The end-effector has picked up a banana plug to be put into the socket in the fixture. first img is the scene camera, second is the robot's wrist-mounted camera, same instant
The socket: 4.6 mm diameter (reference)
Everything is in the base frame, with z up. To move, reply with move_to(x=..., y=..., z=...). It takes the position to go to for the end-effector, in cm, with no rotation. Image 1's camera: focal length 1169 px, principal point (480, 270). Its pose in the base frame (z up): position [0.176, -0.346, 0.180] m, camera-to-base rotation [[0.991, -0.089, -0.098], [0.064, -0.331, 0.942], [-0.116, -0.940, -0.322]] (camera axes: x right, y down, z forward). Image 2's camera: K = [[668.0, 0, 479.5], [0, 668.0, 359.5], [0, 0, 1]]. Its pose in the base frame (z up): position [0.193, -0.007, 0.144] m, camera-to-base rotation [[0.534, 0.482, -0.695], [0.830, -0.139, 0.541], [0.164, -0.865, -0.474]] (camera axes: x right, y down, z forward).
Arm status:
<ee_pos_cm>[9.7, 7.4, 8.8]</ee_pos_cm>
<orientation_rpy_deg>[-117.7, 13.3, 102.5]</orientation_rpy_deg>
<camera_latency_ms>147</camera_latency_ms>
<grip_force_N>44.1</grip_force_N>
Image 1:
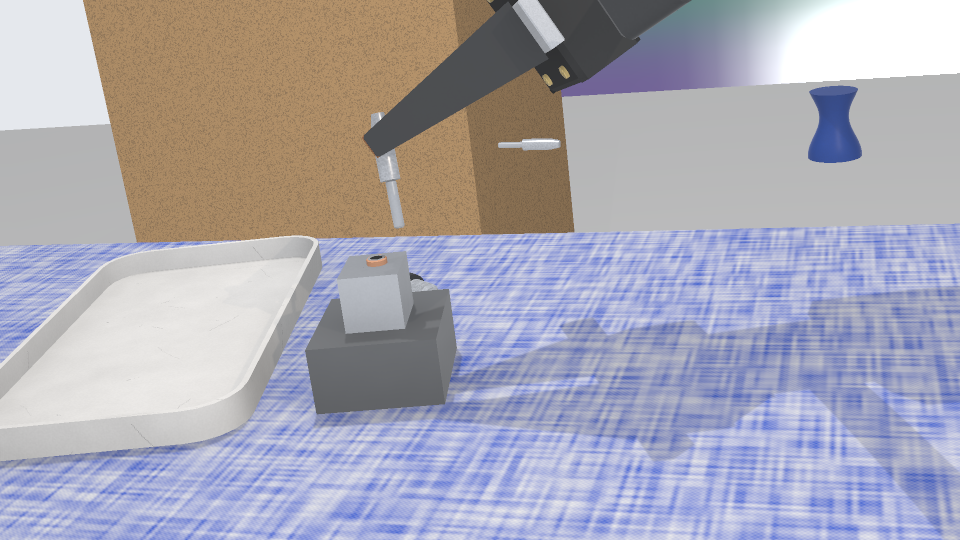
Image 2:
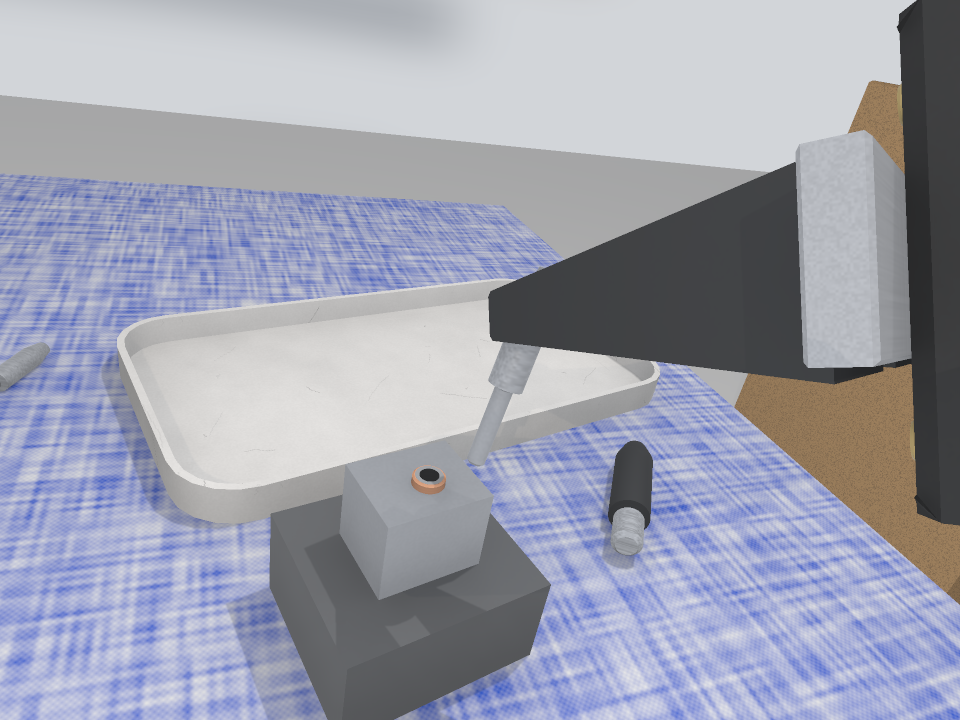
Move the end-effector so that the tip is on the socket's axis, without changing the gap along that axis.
move_to(x=8.7, y=7.0, z=8.8)
